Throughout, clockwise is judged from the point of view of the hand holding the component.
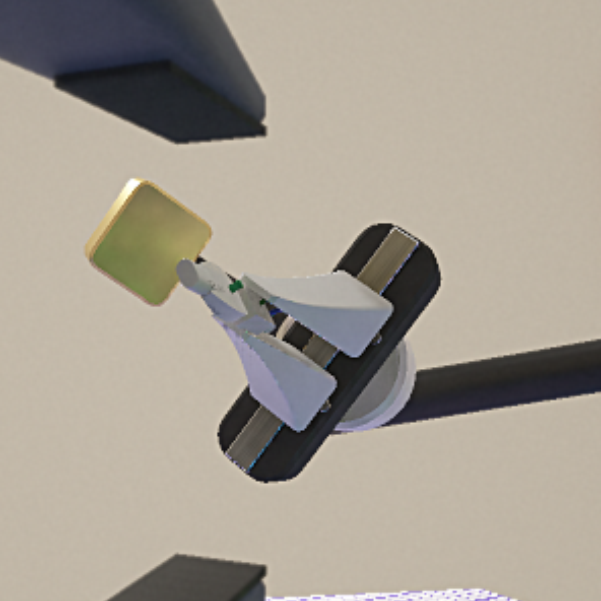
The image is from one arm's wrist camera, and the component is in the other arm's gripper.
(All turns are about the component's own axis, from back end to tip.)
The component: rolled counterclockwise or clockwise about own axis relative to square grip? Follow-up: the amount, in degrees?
Counterclockwise, 26.2°
